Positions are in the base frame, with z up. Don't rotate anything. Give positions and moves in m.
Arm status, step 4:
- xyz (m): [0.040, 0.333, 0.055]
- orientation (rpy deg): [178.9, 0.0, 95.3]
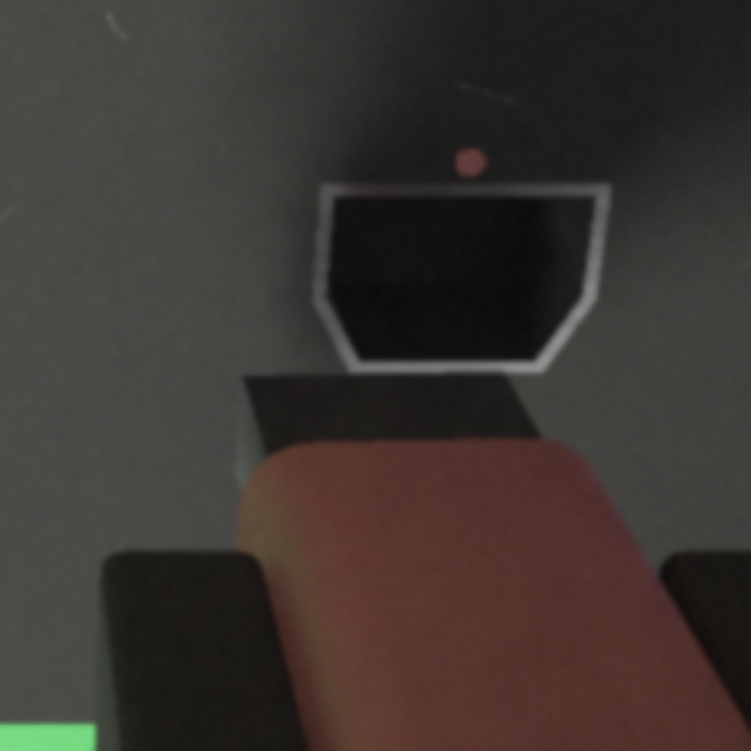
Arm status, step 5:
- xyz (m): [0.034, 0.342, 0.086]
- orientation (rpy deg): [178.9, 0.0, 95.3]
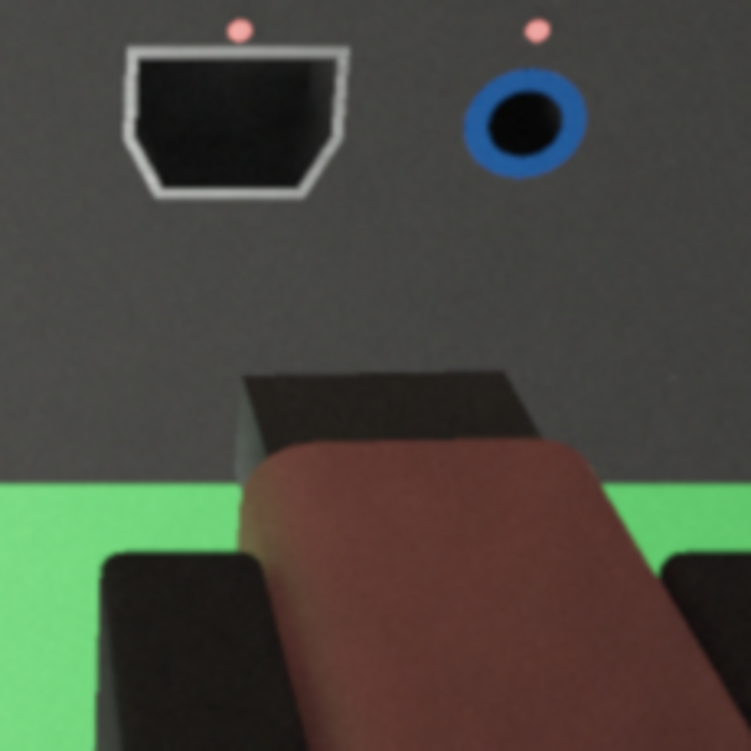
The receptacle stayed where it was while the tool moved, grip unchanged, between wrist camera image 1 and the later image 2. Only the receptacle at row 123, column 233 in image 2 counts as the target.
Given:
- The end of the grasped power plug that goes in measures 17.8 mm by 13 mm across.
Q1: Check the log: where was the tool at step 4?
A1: [0.040, 0.333, 0.055]
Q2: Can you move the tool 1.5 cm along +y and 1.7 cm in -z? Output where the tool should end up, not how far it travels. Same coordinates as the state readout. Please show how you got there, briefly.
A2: Now at [0.034, 0.342, 0.086]
Move by [0.000, 0.015, -0.017]
x: 0.034 + 0.000 = 0.034
y: 0.342 + 0.015 = 0.357
z: 0.086 - 0.017 = 0.069
Answer: [0.034, 0.357, 0.069]
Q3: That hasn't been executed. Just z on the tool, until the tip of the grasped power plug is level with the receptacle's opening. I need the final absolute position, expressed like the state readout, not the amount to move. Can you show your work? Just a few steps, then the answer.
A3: Now at [0.034, 0.342, 0.086]
Move by [0.000, 0.000, -0.038]
x: 0.034 + 0.000 = 0.034
y: 0.342 + 0.000 = 0.342
z: 0.086 - 0.038 = 0.048
Answer: [0.034, 0.342, 0.048]
